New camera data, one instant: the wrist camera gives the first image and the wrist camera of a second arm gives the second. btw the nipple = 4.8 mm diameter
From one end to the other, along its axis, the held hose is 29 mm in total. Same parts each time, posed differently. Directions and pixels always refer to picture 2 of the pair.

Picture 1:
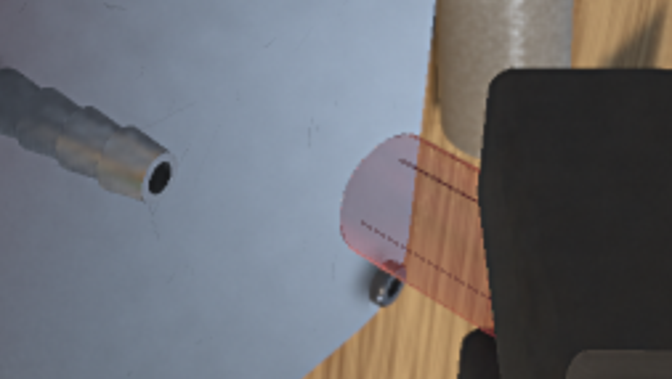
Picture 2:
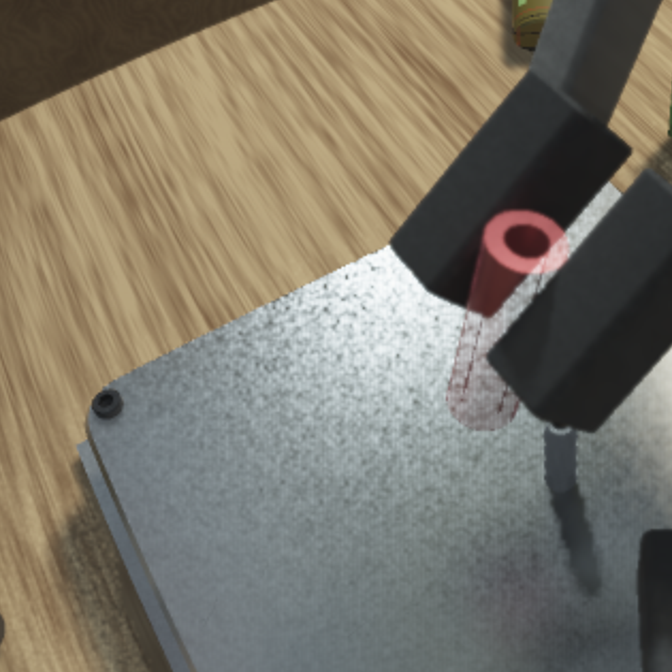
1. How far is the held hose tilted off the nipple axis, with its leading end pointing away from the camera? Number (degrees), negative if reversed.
-1.8
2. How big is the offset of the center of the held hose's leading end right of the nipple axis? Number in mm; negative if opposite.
-10

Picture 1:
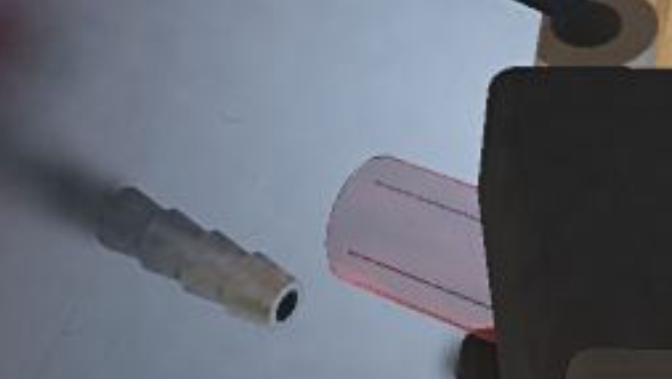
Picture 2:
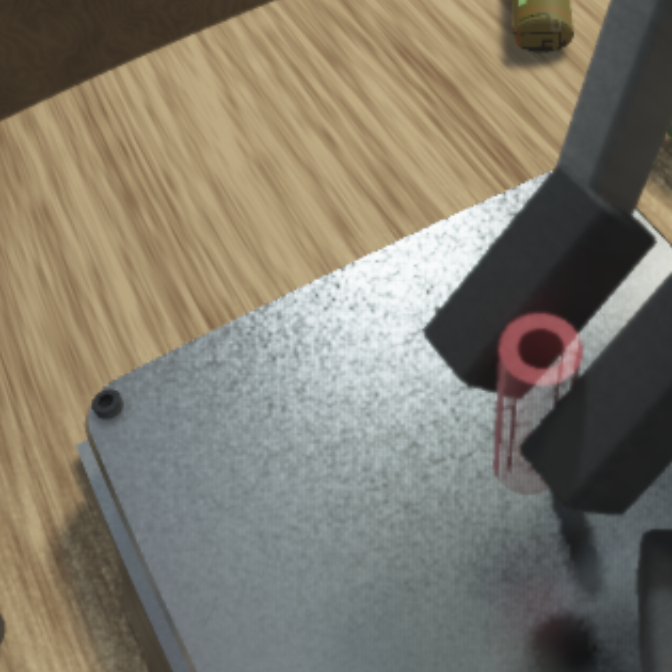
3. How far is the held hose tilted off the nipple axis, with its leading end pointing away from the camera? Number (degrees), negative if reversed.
+5.2
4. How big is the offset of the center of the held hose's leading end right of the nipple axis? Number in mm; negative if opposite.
-5

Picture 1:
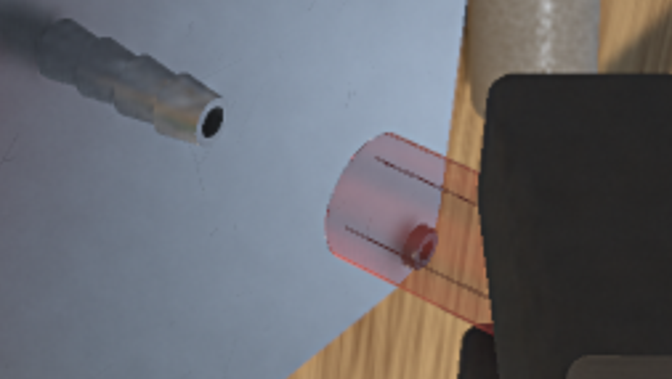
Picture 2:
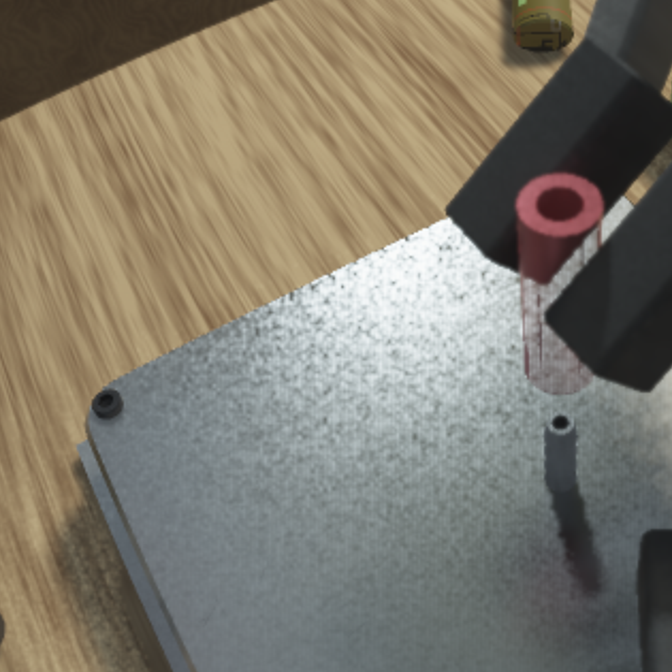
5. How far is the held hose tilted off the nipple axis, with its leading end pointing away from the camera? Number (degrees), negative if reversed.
0.0
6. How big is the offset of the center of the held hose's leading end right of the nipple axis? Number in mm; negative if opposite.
0

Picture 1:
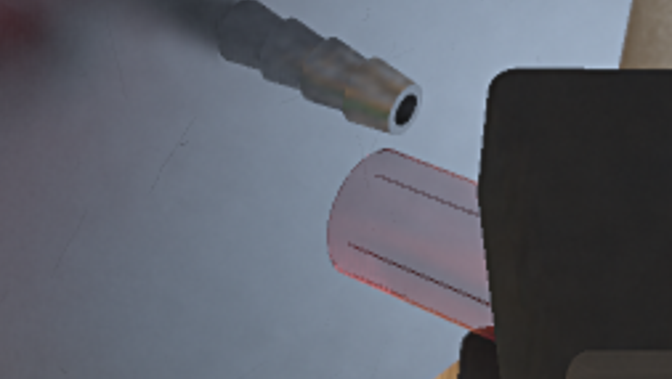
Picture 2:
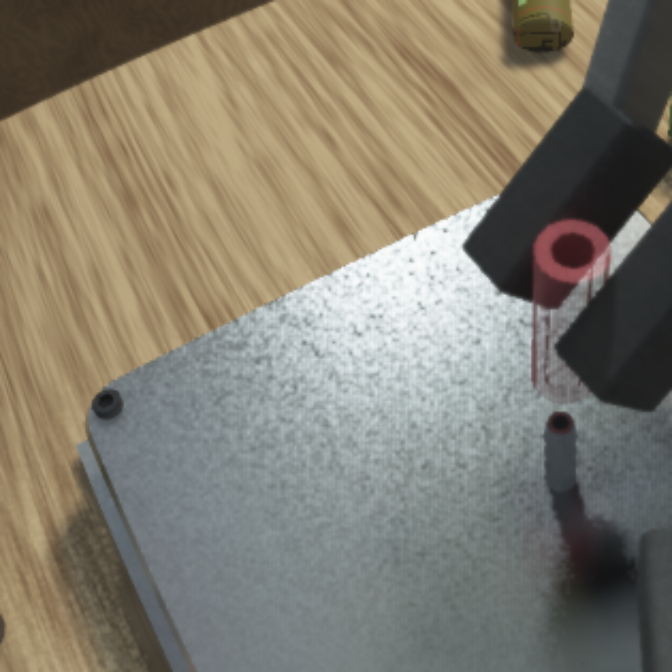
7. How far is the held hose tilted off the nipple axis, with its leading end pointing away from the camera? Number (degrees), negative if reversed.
+5.1
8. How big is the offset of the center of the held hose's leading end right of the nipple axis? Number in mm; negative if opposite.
0
